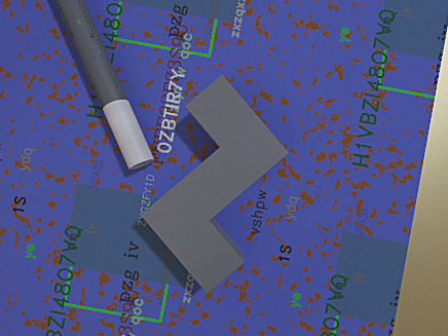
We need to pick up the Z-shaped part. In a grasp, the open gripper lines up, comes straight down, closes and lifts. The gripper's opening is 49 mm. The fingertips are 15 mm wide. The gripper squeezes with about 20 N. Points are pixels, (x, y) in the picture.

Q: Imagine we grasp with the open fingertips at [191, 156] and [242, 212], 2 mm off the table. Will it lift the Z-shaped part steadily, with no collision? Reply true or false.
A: true
